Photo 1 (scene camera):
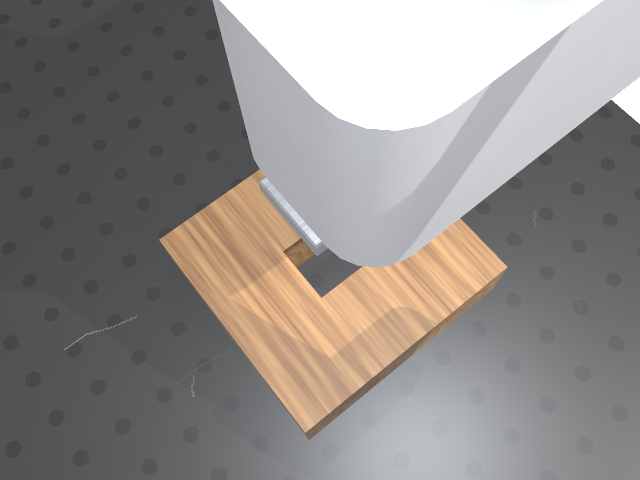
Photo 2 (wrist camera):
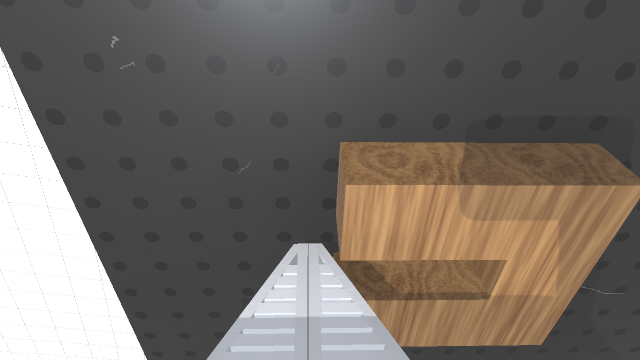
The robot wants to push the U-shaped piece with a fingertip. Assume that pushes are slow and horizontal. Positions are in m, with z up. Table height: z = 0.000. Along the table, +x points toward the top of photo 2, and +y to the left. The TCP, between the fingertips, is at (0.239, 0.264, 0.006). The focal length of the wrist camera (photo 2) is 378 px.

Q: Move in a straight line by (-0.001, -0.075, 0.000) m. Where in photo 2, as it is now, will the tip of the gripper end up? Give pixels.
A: (528, 247)

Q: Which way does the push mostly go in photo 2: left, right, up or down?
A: right

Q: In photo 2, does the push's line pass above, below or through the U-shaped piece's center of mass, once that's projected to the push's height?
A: Through it

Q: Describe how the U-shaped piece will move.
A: It slides along with almost no turn.

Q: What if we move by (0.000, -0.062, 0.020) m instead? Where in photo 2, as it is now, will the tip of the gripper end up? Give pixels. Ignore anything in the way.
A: (517, 295)
